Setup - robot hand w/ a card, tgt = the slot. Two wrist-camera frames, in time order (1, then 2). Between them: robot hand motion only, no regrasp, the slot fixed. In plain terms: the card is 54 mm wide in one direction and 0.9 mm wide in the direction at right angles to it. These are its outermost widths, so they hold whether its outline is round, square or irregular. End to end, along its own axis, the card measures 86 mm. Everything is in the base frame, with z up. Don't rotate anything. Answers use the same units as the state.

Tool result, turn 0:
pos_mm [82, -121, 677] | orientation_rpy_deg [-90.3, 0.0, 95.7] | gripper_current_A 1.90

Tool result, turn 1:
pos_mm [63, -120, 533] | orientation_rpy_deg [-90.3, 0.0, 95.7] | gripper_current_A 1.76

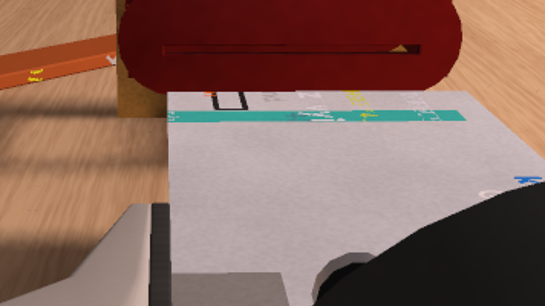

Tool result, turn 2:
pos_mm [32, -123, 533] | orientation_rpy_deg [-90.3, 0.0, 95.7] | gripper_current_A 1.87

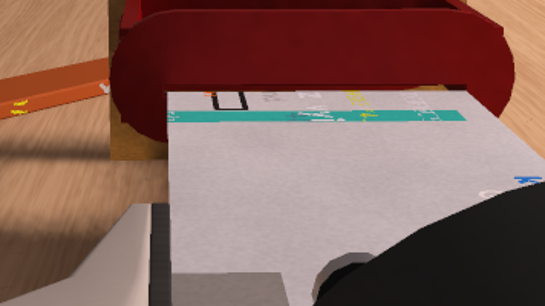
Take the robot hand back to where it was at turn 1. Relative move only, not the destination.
[31, 3, 0]
